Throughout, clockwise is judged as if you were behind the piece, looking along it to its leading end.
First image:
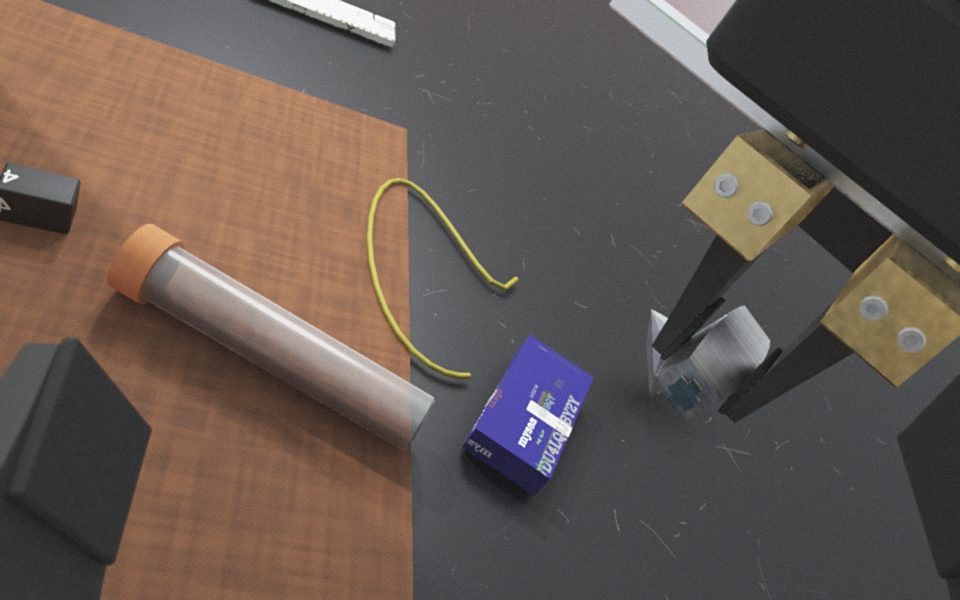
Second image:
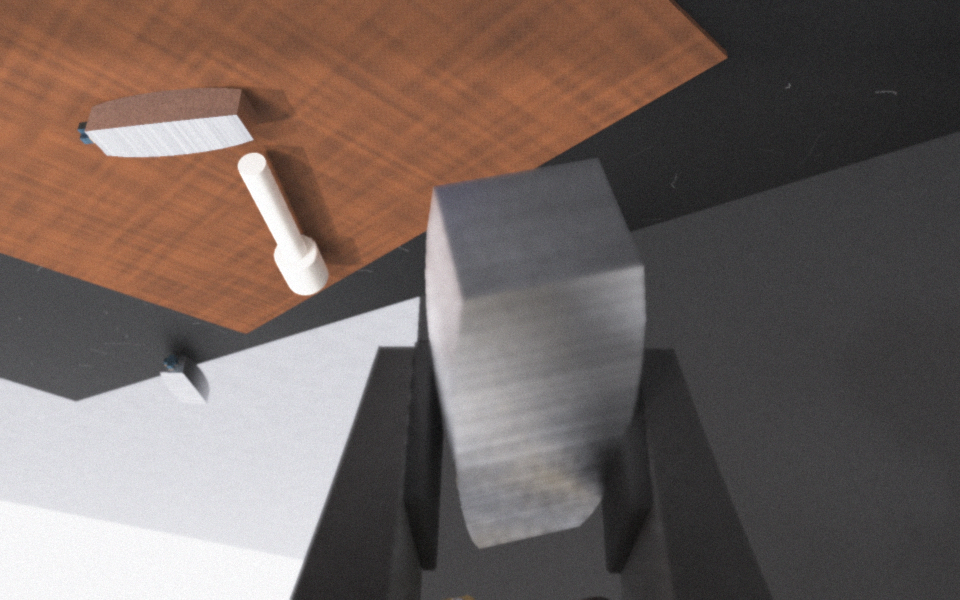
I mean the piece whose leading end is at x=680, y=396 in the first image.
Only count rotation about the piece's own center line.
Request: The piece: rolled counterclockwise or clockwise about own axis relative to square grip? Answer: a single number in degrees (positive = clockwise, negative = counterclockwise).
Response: -13
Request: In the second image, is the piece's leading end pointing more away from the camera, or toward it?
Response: away
